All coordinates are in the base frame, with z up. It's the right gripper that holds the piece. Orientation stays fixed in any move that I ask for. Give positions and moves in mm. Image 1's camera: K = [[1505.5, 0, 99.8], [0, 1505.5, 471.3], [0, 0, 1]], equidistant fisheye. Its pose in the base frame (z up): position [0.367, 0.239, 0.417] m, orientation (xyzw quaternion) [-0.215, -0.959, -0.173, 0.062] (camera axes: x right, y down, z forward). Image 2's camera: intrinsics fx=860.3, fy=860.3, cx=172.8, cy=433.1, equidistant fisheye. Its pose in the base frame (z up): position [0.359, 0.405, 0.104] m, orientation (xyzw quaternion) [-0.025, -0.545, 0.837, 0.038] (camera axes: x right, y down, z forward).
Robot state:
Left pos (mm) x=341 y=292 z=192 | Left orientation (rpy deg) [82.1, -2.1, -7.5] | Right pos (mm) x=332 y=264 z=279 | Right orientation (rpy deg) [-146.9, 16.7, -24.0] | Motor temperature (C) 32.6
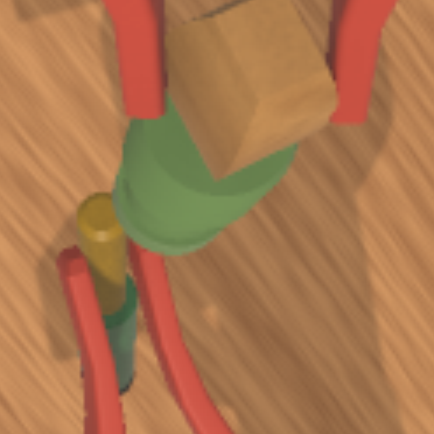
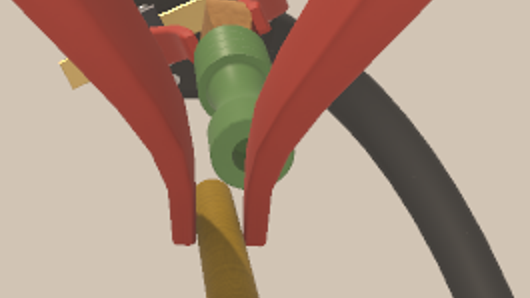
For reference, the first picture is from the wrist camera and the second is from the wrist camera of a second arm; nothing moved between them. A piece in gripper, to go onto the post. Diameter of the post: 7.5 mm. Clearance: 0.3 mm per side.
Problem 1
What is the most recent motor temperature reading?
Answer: 32.6 C
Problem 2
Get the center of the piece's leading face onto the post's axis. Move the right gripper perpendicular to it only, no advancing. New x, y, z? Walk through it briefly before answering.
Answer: Now at x=332 y=264 z=279
Move by x=8 y=-4 z=-2
x: 332 + 8 = 340
y: 264 - 4 = 260
z: 279 - 2 = 277
Answer: x=340 y=260 z=277
